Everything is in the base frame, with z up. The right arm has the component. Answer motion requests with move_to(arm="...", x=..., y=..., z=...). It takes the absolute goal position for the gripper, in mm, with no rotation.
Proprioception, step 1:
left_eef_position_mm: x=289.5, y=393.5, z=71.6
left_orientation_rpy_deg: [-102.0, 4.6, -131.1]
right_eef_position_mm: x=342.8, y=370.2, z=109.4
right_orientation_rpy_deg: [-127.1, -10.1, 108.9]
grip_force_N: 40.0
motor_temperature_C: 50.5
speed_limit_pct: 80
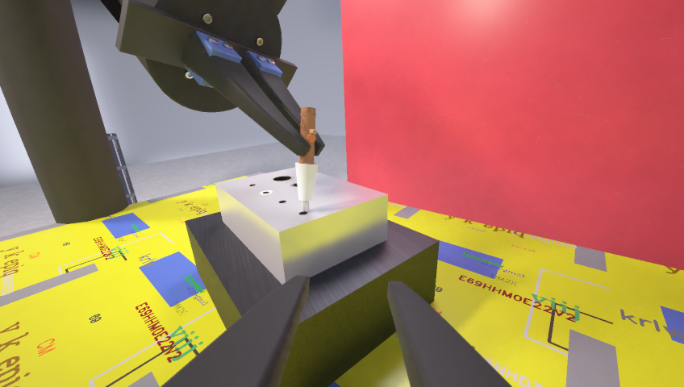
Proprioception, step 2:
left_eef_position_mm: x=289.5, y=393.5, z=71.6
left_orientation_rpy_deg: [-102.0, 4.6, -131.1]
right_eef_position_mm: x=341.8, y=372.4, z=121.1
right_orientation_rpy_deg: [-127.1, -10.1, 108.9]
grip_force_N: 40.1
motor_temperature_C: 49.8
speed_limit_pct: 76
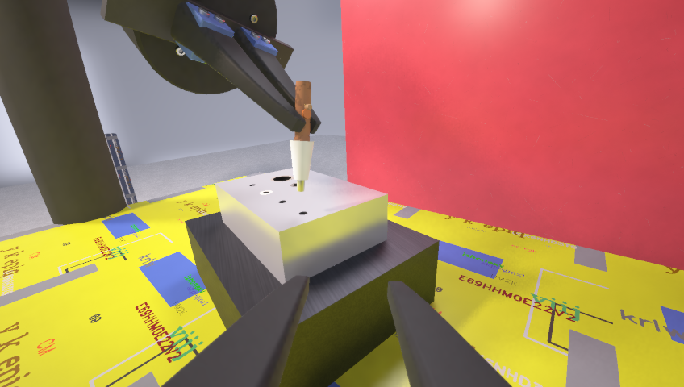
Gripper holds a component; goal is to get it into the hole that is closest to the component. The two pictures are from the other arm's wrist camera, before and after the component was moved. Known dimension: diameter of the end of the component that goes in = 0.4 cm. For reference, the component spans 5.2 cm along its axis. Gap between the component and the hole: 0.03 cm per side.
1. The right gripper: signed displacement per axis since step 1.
x=-1.0, y=2.2, z=11.7
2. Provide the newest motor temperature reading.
49.8 C
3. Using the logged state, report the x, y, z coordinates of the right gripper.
x=341.8, y=372.4, z=121.1
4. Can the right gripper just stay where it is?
move_to(arm="right", x=341.8, y=372.4, z=121.1)
